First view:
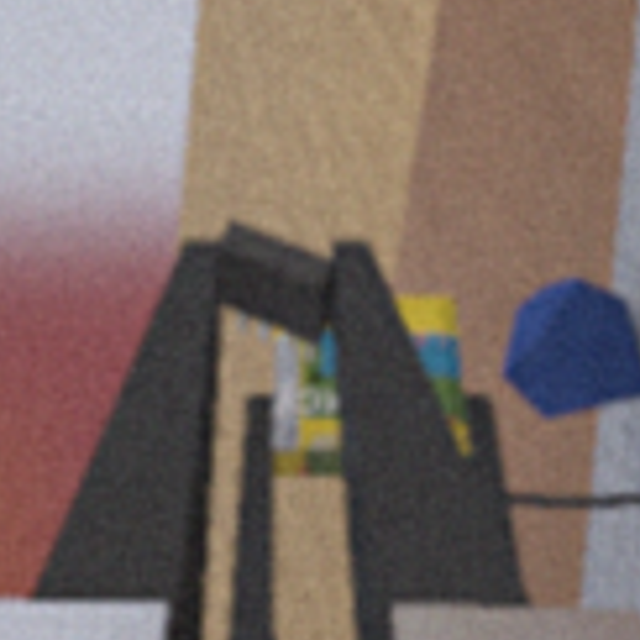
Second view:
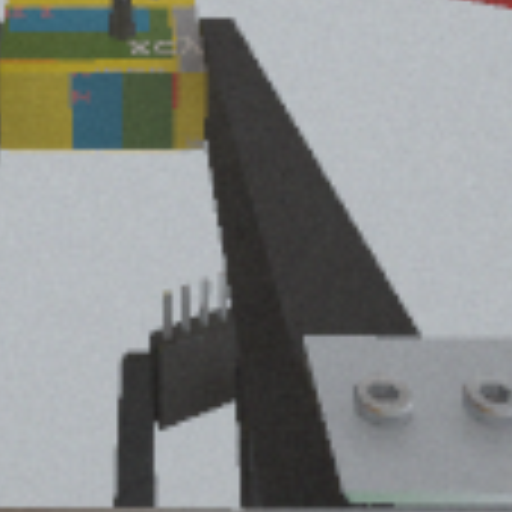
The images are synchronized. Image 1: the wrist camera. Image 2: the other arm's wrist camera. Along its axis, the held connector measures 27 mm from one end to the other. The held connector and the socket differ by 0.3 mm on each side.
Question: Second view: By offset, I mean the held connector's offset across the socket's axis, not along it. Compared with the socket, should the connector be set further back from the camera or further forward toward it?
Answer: Further back
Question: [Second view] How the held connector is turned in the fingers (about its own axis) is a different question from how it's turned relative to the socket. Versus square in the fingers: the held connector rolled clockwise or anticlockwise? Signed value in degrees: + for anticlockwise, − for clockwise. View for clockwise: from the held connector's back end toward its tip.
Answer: -24.4
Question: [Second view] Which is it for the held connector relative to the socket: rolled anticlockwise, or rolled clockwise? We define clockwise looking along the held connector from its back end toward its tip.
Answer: Clockwise
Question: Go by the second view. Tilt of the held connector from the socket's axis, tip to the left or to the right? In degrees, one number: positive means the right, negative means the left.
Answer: 0.0
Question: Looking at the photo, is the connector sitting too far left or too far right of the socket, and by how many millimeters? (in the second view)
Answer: Too far right, 12 mm
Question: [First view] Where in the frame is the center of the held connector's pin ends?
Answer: (276, 343)
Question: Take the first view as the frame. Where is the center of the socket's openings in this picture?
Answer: (349, 376)
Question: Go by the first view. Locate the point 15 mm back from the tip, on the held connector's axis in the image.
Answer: (276, 295)
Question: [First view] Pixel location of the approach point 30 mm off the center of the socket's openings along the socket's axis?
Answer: (357, 291)
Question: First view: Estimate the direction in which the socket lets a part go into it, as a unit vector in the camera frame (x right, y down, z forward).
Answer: [0.04, 0.61, 0.79]
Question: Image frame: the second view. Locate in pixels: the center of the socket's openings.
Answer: (122, 118)
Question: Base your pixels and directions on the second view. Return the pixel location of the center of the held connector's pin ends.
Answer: (196, 283)
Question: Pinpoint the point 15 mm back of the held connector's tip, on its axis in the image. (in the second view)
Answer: (194, 352)
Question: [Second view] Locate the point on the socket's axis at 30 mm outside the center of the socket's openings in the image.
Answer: (123, 265)
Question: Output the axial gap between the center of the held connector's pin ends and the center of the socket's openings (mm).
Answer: 27
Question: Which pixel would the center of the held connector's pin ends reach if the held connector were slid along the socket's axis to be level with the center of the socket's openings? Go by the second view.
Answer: (199, 145)
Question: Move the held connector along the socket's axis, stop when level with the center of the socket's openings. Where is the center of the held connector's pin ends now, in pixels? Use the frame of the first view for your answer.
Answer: (277, 416)
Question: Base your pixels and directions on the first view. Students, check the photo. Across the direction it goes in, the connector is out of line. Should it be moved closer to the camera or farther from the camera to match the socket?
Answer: Farther
